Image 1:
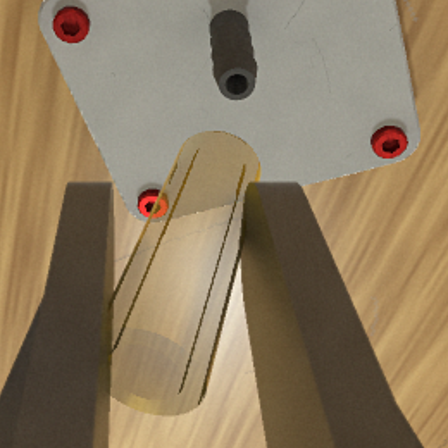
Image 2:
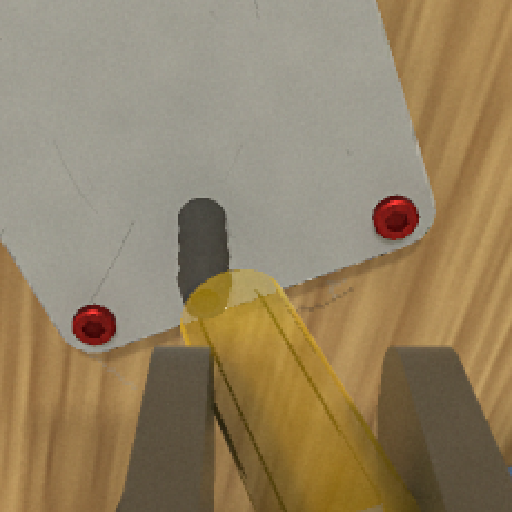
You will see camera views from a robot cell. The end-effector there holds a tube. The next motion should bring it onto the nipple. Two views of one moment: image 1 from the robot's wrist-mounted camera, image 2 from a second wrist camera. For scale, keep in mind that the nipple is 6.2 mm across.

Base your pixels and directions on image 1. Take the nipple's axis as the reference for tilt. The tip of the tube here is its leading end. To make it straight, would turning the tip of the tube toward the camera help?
Yes
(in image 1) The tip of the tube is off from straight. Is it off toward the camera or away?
away
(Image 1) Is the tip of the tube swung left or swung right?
It's swung right.
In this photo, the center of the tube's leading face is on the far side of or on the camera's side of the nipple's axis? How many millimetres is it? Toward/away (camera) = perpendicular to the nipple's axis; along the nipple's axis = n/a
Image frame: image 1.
5.1 mm to the far side
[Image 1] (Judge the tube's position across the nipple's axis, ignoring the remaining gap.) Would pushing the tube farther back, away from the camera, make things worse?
Yes
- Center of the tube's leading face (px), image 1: [218, 166]
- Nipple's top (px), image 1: [236, 84]
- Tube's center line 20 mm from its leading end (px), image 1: [179, 277]
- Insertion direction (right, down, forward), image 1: [0.06, -0.52, 0.85]
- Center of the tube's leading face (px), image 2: [233, 314]
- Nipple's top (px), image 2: [205, 300]
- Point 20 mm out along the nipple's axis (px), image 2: [210, 425]
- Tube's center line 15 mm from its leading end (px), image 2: [286, 417]
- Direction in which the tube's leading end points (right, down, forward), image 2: [-0.29, -0.50, 0.81]
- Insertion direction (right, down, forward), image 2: [-0.06, -0.52, 0.85]
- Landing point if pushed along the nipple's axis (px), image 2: [228, 255]
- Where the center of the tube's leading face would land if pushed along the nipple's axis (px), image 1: [215, 120]
